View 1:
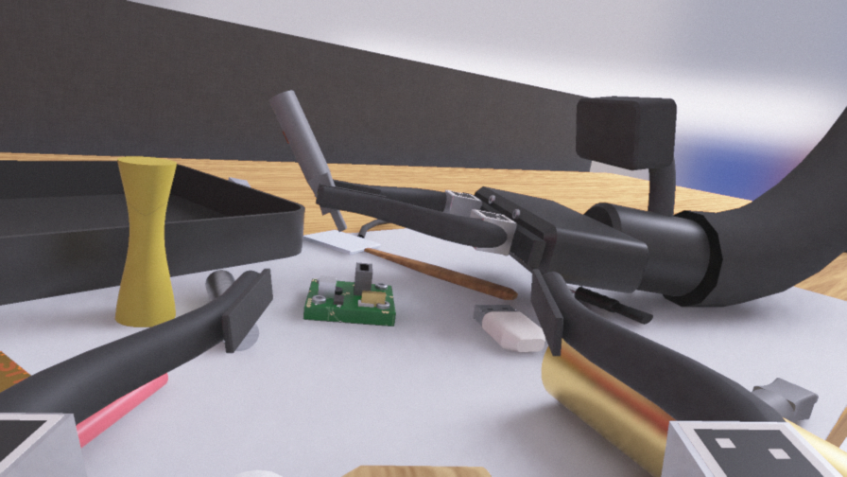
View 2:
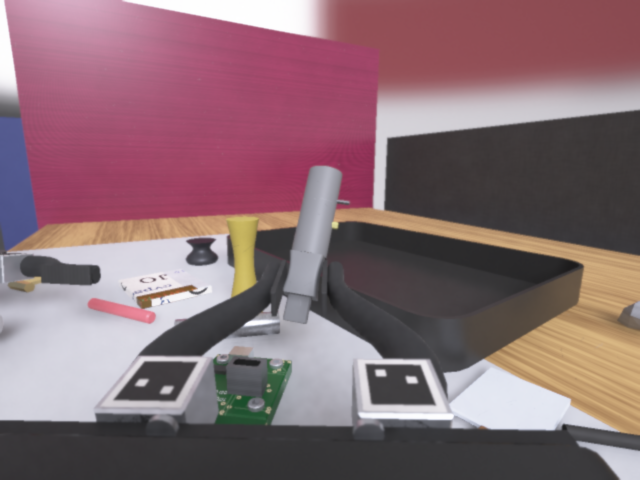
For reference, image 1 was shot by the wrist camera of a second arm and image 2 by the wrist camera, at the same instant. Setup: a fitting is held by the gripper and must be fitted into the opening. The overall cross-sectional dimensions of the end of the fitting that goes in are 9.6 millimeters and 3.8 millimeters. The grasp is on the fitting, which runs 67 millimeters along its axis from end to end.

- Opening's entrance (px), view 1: (364, 267)
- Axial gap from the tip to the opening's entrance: 13 mm
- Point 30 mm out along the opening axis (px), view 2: (244, 286)
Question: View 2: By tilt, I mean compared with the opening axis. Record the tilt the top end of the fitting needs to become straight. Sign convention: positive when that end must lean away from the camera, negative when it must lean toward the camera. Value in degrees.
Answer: -28°
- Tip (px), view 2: (294, 321)
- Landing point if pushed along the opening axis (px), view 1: (340, 255)
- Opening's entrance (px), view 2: (246, 362)
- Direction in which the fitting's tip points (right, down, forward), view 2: [-0.19, 0.94, -0.30]
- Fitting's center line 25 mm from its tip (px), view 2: (307, 261)
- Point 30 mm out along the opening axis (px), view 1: (371, 202)
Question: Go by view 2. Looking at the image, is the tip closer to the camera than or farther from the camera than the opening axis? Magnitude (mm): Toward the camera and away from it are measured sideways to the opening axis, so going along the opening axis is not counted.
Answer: 6 mm farther
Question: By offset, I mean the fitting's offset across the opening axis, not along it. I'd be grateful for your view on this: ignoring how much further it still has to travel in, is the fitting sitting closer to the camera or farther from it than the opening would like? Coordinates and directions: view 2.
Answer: farther
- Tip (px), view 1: (343, 229)
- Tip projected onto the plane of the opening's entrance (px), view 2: (294, 351)
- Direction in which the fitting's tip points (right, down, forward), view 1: [0.39, 0.90, 0.17]
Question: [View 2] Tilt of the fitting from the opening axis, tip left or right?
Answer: Left
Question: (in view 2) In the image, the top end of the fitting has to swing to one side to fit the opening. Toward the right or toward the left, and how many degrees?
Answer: Toward the left, 14°
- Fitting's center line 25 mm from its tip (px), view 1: (320, 181)
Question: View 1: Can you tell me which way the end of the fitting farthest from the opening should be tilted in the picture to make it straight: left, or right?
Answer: Right
